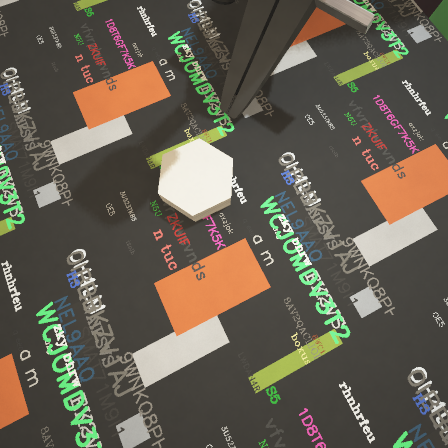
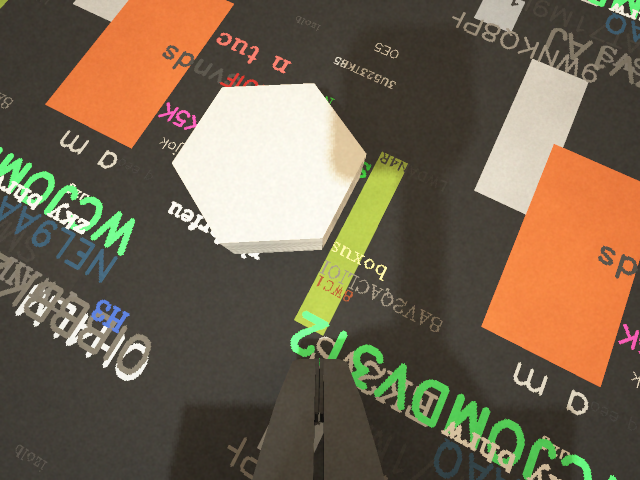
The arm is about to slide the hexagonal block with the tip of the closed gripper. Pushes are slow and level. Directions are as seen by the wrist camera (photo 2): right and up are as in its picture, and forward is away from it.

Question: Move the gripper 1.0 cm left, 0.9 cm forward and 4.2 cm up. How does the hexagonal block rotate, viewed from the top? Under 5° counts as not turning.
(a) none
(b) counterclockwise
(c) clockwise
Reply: a
